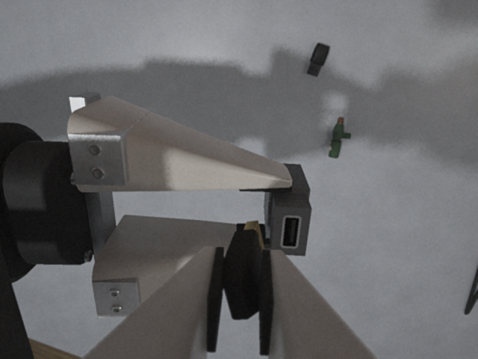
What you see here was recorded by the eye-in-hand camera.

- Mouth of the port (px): (290, 232)
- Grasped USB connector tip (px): (255, 235)
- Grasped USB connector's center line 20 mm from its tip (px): (246, 266)
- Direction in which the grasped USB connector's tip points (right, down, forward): [0.18, -0.33, 0.93]
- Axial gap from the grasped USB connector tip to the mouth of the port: 3 mm
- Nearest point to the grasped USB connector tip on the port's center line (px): (291, 237)
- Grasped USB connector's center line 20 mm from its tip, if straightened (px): (256, 269)
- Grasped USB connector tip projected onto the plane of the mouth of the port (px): (255, 230)

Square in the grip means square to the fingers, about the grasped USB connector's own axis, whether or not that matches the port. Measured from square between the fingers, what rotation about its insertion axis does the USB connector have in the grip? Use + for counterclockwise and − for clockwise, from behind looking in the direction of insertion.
15°

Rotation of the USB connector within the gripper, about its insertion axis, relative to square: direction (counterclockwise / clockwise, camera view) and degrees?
counterclockwise, 15°

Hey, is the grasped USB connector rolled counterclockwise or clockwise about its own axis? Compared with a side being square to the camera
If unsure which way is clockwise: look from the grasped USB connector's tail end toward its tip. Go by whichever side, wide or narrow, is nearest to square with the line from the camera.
Counterclockwise

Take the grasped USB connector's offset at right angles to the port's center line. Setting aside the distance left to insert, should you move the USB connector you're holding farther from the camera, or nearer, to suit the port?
Farther

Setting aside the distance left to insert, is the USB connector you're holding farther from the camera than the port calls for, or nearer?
Nearer

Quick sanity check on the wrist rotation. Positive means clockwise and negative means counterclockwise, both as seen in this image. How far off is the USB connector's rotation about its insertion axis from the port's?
-15°

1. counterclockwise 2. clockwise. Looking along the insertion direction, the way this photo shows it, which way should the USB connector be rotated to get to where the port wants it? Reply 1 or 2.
2

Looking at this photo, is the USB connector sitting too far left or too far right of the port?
It's sitting too far left.

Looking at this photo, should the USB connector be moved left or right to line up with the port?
It should be moved right.

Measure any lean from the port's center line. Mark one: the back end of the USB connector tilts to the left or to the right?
left

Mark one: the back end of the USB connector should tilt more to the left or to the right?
right

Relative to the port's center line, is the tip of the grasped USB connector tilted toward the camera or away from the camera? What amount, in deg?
4° away

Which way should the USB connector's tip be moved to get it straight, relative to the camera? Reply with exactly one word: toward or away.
toward
